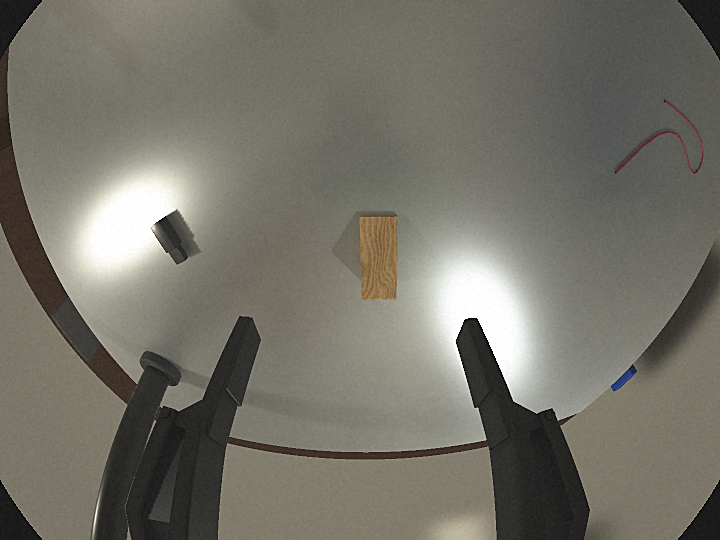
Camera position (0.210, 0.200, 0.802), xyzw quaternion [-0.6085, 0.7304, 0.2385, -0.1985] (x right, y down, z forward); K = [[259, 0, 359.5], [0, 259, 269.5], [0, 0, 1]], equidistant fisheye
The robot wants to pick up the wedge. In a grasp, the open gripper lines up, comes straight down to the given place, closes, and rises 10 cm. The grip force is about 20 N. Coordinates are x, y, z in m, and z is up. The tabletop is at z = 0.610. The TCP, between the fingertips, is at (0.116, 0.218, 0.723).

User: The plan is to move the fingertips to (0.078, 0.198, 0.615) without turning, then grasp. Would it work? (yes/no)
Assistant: yes

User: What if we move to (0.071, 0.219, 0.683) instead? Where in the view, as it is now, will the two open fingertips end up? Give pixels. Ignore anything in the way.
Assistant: (297, 329) and (438, 329)

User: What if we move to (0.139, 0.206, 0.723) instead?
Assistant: (258, 292) and (487, 293)
